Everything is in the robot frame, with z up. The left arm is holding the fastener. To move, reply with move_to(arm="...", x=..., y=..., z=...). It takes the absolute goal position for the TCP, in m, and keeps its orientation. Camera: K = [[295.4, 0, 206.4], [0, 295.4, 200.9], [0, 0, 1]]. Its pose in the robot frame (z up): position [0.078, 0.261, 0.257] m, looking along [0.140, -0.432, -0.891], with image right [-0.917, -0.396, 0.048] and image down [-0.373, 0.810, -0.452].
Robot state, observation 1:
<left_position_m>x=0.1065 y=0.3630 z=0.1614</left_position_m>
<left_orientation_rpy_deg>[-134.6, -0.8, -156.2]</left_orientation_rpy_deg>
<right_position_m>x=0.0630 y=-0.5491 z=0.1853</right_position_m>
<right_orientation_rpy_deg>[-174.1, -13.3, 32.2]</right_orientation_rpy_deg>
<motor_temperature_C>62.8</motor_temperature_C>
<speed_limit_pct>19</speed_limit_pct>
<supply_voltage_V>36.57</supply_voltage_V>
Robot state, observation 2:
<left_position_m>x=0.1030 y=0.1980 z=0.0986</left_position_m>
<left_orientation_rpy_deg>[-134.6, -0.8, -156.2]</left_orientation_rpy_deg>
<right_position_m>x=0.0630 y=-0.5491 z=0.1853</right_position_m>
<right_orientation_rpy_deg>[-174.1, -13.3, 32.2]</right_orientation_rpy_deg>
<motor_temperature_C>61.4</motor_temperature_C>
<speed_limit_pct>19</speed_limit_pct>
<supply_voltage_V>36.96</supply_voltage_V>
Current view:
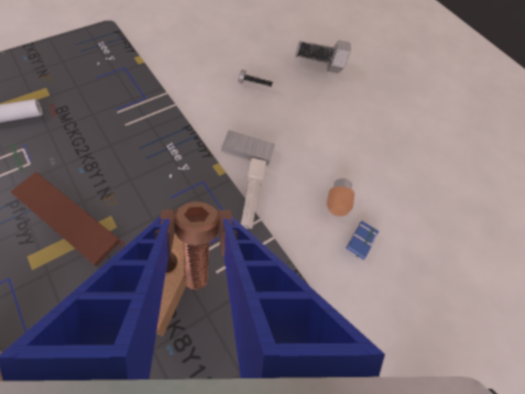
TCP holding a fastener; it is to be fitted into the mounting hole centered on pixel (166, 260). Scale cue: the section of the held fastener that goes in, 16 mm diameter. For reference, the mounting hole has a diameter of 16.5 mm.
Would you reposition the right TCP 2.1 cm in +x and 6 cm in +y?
move_to(arm="right", x=0.0840, y=-0.4891, z=0.1853)
